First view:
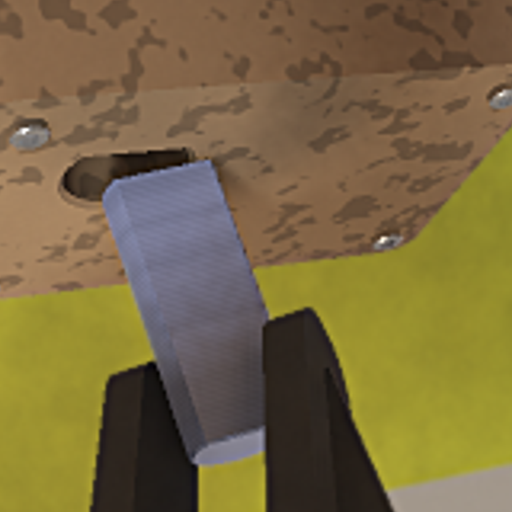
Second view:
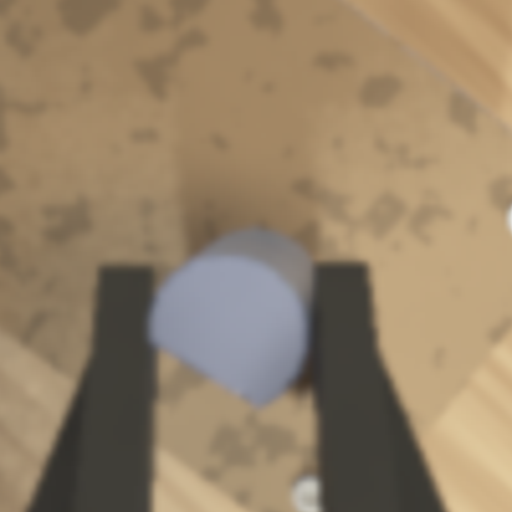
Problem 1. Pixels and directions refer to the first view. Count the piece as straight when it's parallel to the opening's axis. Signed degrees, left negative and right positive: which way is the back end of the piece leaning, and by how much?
+4°
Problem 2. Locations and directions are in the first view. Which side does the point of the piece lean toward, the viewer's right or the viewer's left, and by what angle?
The viewer's left, 4°
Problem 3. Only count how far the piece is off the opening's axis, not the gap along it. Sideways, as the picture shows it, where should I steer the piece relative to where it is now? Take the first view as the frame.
Further left
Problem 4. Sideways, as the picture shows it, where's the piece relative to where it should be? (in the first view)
Too far right
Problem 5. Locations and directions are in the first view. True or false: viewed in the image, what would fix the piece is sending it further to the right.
False
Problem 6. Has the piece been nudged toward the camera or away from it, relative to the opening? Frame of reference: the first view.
Away from it
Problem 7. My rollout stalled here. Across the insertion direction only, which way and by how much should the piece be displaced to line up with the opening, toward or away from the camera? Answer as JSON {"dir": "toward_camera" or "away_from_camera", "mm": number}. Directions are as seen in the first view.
{"dir": "toward_camera", "mm": 2.7}
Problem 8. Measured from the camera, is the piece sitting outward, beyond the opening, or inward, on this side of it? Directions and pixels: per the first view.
Outward
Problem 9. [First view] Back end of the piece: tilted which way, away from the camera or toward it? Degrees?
Away from the camera, 2°
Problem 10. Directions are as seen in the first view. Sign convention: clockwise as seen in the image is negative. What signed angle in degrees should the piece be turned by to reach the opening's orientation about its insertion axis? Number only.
-6
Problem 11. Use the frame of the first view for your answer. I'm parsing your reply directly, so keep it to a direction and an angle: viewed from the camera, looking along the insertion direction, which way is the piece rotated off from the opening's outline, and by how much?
counterclockwise 6°
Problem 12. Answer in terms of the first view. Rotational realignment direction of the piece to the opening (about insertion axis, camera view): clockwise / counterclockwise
clockwise
